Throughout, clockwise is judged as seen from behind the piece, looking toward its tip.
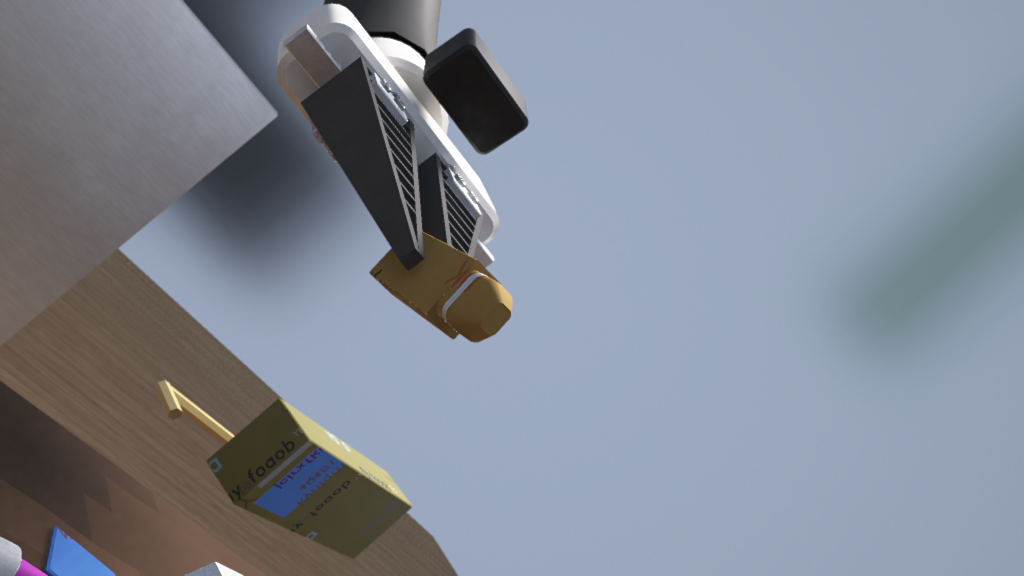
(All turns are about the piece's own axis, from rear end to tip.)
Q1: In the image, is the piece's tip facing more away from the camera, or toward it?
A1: toward
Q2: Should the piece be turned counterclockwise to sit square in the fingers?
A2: yes
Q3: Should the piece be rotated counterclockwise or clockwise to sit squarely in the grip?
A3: counterclockwise
